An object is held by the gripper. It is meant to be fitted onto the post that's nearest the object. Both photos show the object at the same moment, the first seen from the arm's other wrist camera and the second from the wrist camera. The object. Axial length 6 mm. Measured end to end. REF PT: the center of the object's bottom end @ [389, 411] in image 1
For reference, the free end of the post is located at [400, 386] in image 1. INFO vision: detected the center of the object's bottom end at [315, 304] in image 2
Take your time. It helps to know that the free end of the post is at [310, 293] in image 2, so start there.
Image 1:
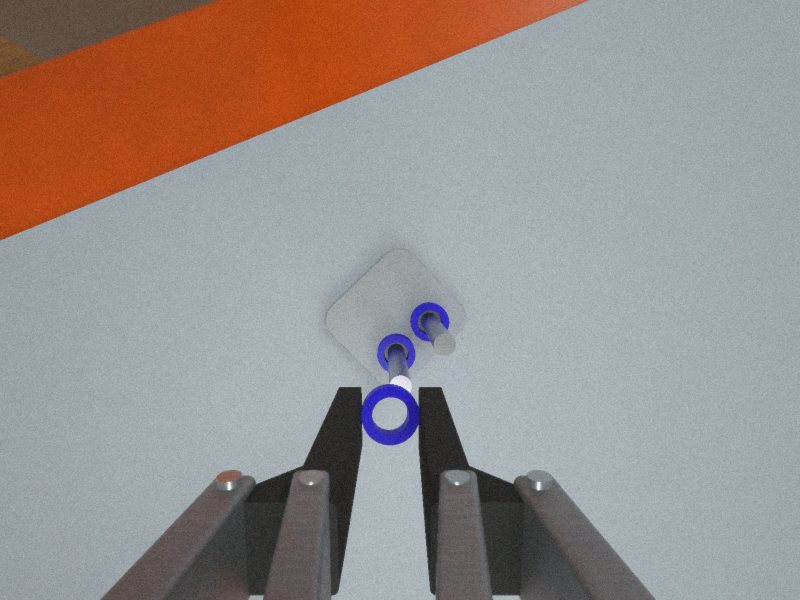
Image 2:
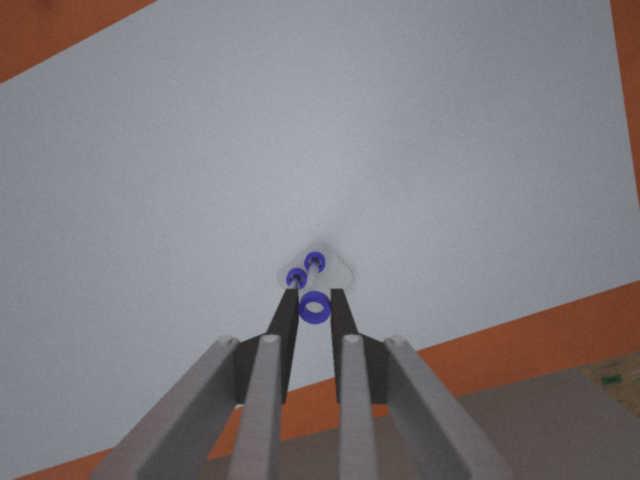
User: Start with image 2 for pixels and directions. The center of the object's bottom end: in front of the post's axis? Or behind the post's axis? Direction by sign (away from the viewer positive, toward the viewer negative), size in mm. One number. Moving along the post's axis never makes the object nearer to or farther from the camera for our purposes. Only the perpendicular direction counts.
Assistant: -3.3
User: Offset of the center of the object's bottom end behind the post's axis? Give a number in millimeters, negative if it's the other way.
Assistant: -3.3
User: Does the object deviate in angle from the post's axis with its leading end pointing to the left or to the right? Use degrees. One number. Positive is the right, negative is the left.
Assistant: +2
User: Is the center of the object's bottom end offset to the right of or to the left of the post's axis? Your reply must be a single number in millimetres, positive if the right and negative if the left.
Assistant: +3.7
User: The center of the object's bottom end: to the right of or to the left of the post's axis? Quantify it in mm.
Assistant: Right, 3.7 mm
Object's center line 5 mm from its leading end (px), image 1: [390, 415]
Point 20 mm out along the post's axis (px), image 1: [402, 403]
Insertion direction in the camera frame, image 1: [-0.03, -0.09, 1.00]
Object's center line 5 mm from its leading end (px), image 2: [314, 309]
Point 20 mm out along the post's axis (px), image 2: [307, 309]
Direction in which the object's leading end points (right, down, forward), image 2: [0.08, -0.36, 0.93]
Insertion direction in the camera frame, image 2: [0.03, -0.25, 0.97]
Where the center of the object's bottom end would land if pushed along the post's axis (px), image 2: [316, 289]
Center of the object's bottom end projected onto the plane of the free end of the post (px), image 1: [388, 394]
